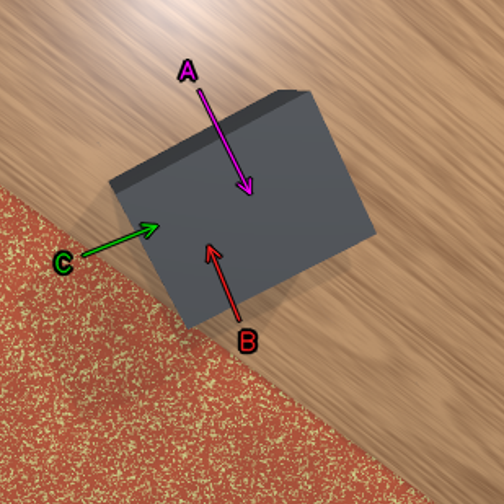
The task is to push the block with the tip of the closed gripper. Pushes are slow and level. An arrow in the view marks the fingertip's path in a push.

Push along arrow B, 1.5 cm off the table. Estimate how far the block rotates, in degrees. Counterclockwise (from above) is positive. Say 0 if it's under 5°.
-22

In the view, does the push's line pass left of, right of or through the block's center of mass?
Left of it

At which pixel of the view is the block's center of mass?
(234, 205)

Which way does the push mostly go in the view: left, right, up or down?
up

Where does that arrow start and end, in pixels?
From (239, 320) to (209, 246)
